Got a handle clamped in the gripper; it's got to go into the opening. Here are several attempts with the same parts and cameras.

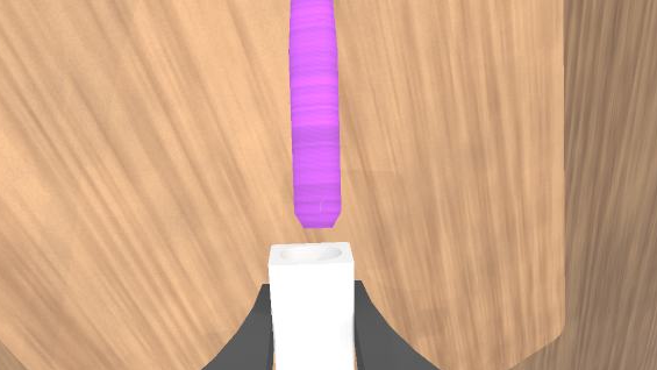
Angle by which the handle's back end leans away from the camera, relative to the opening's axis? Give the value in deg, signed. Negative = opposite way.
17

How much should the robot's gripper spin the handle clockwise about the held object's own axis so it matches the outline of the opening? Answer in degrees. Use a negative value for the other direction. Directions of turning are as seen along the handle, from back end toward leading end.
-17

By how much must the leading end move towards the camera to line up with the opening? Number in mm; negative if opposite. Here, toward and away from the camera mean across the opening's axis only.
15.7

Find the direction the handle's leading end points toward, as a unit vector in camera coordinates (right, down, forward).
[0.03, 0.99, 0.13]

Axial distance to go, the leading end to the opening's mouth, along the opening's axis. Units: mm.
1.2 mm

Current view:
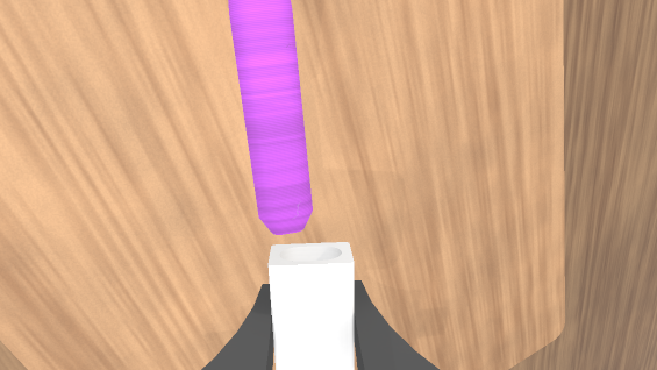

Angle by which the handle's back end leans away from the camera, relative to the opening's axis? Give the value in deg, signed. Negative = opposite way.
0

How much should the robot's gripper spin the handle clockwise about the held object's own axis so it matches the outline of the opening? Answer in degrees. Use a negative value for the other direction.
13

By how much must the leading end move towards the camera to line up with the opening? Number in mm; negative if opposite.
-0.6

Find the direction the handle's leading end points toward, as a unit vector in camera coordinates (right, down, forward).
[0.10, 0.91, 0.41]

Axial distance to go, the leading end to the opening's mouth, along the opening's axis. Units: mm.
5.8 mm

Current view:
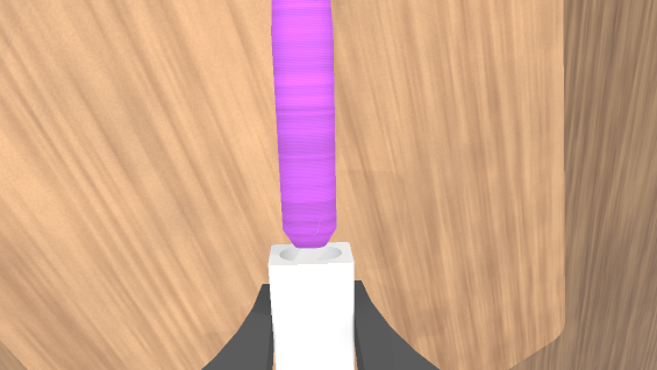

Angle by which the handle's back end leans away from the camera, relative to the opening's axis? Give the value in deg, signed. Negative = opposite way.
0

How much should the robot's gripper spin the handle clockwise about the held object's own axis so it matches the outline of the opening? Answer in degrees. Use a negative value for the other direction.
0

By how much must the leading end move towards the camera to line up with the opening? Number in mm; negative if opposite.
0.0

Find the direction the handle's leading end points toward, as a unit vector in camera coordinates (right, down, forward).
[0.03, 0.91, 0.41]

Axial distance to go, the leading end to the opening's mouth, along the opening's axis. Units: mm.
2.0 mm

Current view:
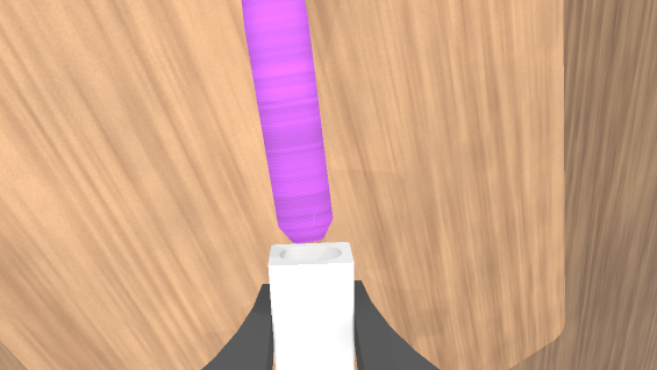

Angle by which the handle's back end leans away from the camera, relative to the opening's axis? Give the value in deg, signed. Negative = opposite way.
-1

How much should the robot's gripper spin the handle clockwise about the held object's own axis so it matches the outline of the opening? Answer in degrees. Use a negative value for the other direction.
0

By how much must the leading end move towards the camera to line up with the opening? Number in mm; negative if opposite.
-2.6

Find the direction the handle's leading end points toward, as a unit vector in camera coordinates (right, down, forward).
[0.13, 0.90, 0.42]

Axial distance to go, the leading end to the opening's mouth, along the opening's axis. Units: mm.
4.3 mm

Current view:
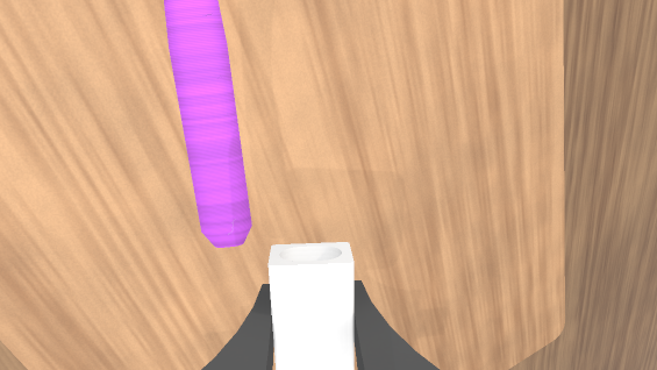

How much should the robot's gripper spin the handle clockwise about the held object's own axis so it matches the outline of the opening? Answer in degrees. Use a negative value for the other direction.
2

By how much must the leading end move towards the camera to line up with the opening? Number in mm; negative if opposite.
9.1

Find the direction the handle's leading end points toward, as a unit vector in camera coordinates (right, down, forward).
[0.08, 0.91, 0.41]

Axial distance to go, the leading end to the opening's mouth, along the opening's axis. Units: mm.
0.5 mm

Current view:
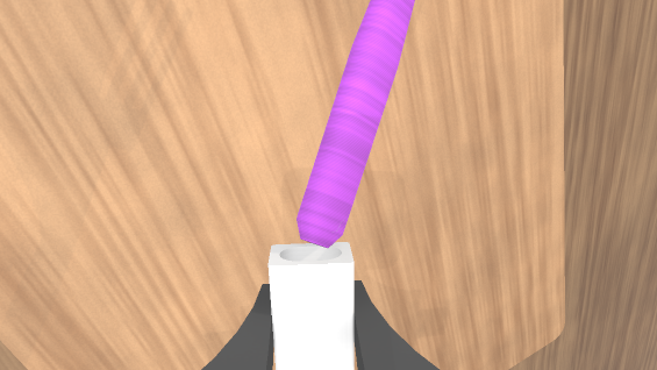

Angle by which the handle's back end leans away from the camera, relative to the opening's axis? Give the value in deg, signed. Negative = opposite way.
20

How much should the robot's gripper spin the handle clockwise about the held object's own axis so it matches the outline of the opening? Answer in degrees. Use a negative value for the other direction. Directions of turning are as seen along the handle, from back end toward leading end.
37

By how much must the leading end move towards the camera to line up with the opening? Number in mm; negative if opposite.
0.1

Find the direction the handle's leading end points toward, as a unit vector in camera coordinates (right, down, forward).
[-0.31, 0.95, 0.07]

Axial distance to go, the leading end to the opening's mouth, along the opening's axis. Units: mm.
2.2 mm

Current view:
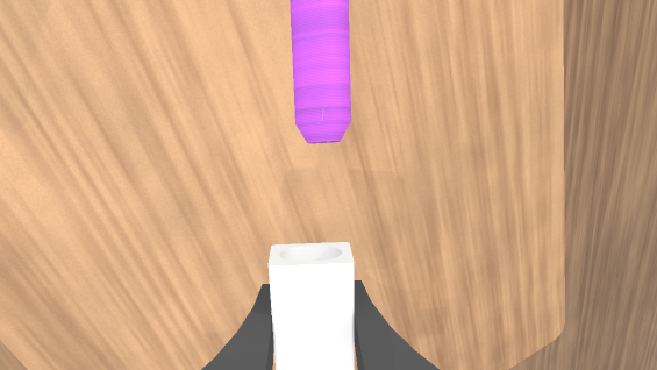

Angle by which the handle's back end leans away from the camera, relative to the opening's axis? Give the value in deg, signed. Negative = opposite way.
11

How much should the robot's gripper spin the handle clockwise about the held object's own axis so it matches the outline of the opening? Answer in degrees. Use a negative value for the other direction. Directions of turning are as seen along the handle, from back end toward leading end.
-27

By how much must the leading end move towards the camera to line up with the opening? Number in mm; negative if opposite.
0.2

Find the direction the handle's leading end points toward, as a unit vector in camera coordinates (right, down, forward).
[0.04, 0.97, 0.22]

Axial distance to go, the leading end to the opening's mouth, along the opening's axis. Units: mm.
24.5 mm

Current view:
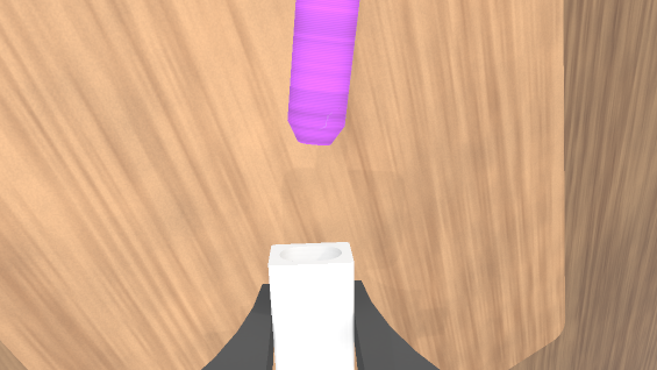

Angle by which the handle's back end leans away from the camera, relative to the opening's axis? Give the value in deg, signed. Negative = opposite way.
-5

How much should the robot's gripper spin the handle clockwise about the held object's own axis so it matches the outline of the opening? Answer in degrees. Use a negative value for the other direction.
1

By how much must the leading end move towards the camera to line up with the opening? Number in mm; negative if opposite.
1.9

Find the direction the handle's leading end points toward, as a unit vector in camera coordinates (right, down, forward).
[-0.10, 0.87, 0.48]

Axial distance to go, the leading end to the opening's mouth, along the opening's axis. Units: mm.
24.4 mm
